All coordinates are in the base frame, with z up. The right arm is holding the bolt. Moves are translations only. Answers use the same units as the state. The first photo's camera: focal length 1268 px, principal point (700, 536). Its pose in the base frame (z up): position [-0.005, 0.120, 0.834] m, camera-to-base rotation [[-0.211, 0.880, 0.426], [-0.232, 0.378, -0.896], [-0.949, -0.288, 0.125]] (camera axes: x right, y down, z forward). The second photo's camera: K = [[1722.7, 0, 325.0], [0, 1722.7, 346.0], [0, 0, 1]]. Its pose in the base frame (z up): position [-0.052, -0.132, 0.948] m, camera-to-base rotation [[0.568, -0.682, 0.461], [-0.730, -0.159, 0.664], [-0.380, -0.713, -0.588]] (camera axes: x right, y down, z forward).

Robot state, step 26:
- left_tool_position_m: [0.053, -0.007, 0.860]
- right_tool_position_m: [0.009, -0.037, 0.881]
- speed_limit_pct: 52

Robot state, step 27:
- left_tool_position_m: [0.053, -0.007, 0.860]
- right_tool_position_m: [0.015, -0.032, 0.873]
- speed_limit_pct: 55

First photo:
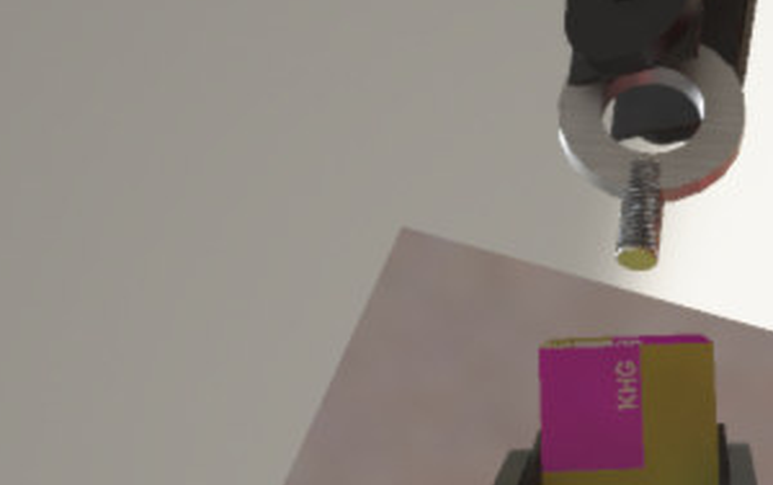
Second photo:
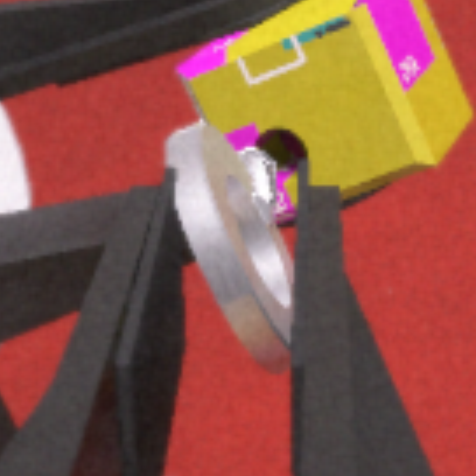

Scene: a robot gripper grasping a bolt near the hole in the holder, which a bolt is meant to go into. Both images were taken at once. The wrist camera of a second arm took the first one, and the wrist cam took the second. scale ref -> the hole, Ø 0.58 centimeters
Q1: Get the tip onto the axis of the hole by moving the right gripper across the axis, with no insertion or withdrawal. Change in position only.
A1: [-0.001, 0.001, -0.001]
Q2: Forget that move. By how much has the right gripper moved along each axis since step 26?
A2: [0.006, 0.005, -0.008]
